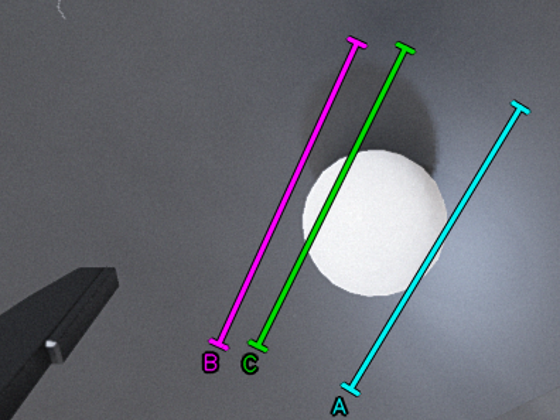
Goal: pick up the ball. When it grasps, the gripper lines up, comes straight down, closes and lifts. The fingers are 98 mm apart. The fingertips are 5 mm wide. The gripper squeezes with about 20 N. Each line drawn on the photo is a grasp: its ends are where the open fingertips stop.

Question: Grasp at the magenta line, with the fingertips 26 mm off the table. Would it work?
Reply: No.
